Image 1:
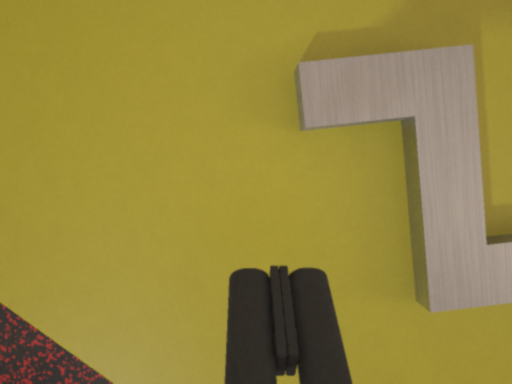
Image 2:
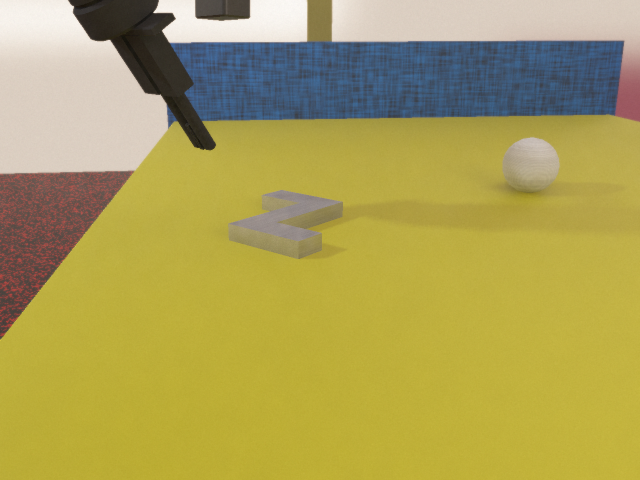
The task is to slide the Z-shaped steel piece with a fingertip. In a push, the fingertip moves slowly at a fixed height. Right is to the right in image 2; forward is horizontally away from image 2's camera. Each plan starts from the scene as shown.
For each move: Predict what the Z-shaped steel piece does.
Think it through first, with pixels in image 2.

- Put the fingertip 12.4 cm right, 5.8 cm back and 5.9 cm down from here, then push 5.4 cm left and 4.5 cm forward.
Center of mass: [288, 219]
Path: [348, 229] to [285, 215]
Looking along the push, its line passes 1.8 cm right of the center of mass.
Pushing on the right turns it counterclockwise.
Answer: It slides, and turns counterclockwise by about 25° (seen from above).

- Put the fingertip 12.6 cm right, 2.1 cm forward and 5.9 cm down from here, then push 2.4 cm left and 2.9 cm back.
Center of mass: [288, 219]
Path: [346, 205] to [320, 213]
Looking along the push, its line passes 0.1 cm left of the center of mass.
That leaves almost no lever to turn it.
Answer: It slides along with almost no turn.

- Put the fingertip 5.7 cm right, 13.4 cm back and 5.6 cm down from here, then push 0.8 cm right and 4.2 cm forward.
Center of mass: [288, 219]
Path: [258, 255] to [273, 237]
Looking along the push, its line passes 0.1 cm right of the center of mass.
That leaves almost no lever to turn it.
Answer: It slides along with almost no turn.

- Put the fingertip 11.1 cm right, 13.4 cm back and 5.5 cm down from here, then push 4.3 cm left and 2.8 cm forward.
Center of mass: [288, 219]
Path: [333, 252] to [276, 240]
Looking along the push, its line passes 5.9 cm left of the center of mass.
Pushing on the left turns it clockwise.
Answer: It slides, and turns clockwise by about 15° (seen from above).

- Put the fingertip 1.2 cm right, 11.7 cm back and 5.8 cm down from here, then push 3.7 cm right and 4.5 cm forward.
Center of mass: [288, 219]
Path: [200, 250] to [255, 233]
Looking along the push, its line passes 0.1 cm right of the center of mass.
That leaves almost no lever to turn it.
Answer: It slides along with almost no turn.
